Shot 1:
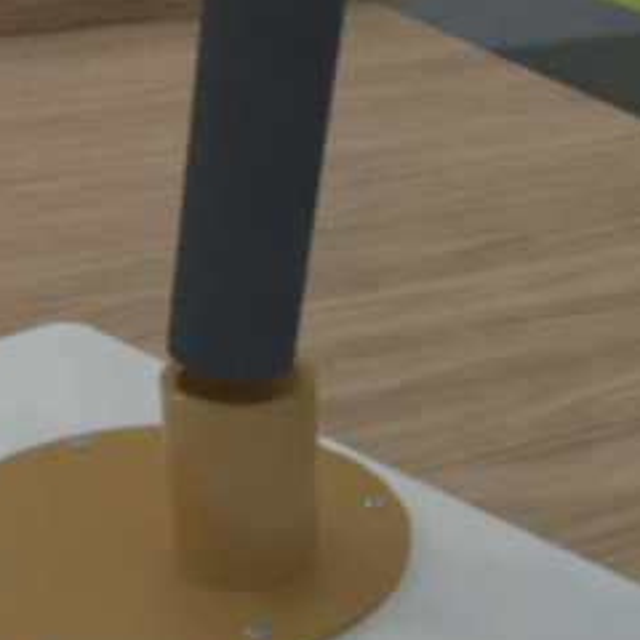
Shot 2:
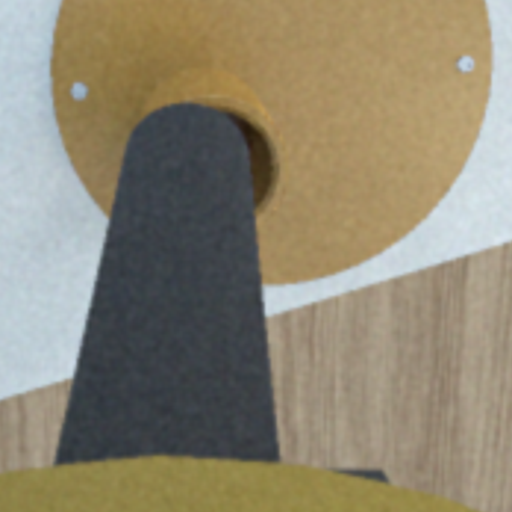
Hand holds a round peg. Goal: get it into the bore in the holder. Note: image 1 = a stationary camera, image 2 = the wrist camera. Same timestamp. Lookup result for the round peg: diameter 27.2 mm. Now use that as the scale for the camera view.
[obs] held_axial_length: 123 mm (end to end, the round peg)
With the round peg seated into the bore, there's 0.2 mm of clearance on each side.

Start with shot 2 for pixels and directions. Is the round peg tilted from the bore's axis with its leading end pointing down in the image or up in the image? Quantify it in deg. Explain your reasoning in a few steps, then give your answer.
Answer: Leading end at [186, 162]
50 mm back along its center line: [179, 273]
If it were straight, that would be at [196, 233]
The difference has a component of 40.9 px down in the image
At about 5.71 px/mm, that's 40.9 / 5.71 = 7.2 mm
Its back end leans asin(7.2 / 50) = 8° that way, so its leading end points up in the image
So: up, 8°
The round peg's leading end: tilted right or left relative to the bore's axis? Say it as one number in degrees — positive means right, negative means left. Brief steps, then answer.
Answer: Leading end at [186, 162]
50 mm back along its center line: [179, 273]
If it were straight, that would be at [196, 233]
The difference has a component of 16.7 px left
At about 5.98 px/mm, that's 16.7 / 5.98 = 2.8 mm
Its back end leans asin(2.8 / 50) = 3° that way, so its leading end points right
So: 3
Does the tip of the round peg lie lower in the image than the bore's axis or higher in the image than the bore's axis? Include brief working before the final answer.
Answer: Leading end at [186, 162], bore at [212, 171]
Gap along the axis ≈ 7.8 mm
Pushed straight in, it lands at [185, 154]
Its miss has a component of 17.1 px up in the image
Scale that way ≈ 4.33 px/mm
Offset = 17.1 / 4.33 = 3.9 mm
So: higher
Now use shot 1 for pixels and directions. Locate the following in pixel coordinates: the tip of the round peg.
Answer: [230, 353]
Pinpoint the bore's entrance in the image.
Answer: [238, 373]
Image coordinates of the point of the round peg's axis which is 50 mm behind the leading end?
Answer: [259, 121]
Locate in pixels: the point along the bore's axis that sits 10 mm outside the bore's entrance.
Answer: [236, 330]
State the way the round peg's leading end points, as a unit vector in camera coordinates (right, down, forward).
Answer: [-0.16, 0.88, 0.45]
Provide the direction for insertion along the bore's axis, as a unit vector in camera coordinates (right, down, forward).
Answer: [0.00, 0.88, 0.47]
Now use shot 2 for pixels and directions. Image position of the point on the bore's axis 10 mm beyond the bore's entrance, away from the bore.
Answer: [215, 182]
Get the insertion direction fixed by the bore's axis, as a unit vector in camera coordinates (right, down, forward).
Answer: [-0.01, -0.25, 0.97]
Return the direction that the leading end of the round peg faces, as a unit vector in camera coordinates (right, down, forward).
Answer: [0.05, -0.39, 0.92]
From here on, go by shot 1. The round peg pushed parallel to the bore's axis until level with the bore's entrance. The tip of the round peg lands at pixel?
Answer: [232, 387]
